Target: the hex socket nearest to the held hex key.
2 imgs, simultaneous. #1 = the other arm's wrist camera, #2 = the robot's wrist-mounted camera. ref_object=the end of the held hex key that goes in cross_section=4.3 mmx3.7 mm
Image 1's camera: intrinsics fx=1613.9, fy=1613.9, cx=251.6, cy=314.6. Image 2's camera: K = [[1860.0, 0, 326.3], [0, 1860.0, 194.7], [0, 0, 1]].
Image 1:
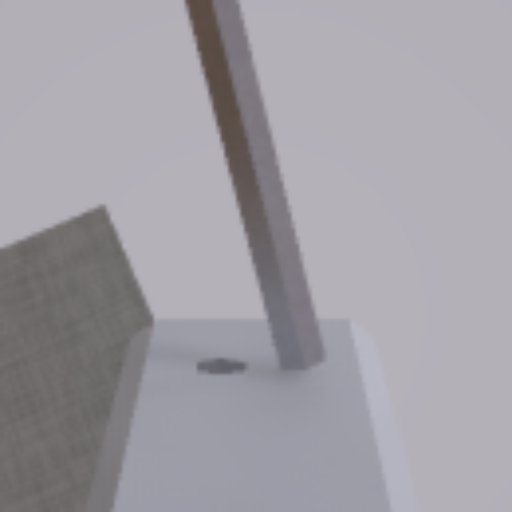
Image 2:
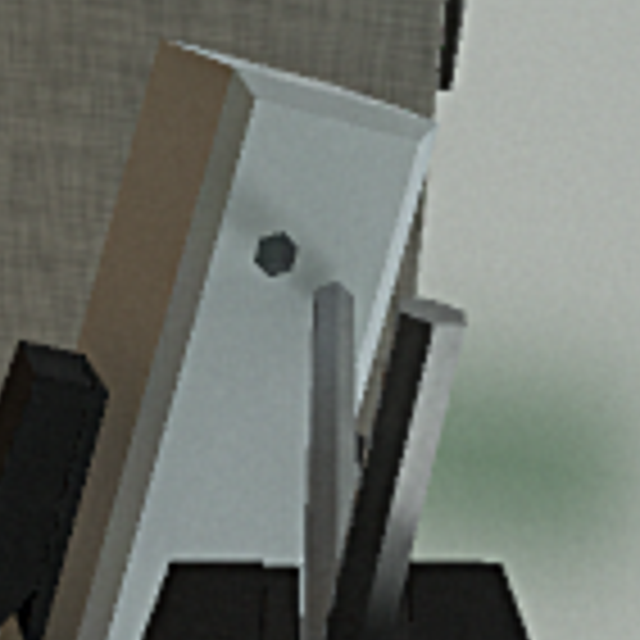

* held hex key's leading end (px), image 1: (302, 360)
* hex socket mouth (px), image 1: (220, 366)
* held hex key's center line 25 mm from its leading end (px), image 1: (229, 72)
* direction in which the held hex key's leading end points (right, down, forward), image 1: [0.23, 0.87, 0.43]
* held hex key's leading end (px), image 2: (333, 300)
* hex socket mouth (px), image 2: (275, 254)
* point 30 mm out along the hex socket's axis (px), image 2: (362, 319)
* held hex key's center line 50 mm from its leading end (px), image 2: (331, 519)
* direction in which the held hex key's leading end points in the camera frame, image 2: [0.01, -0.28, 0.96]
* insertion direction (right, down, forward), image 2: [-0.27, -0.15, 0.95]
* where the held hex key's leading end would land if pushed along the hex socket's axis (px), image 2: (329, 297)
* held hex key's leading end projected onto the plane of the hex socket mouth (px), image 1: (302, 377)

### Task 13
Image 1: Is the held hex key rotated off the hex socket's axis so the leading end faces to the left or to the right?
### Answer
right

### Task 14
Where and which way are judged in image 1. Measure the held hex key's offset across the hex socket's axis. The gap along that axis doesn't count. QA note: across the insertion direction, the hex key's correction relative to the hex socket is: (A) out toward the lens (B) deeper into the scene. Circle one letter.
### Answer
B

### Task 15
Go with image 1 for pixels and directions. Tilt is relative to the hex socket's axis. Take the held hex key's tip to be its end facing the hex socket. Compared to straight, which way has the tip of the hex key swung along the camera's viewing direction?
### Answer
Away from the camera

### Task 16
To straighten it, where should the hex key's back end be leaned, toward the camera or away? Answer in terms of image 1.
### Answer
It should be leaned away from the camera.

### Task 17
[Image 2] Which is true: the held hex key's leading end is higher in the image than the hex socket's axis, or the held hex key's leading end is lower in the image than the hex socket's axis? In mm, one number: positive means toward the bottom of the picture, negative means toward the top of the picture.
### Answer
4.7

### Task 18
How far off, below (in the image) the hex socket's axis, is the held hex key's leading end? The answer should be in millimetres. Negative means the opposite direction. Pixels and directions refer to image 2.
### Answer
4.7

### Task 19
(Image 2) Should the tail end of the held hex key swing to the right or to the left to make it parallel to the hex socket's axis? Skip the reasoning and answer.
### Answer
right

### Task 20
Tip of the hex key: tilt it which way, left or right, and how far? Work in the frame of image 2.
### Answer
16° to the left
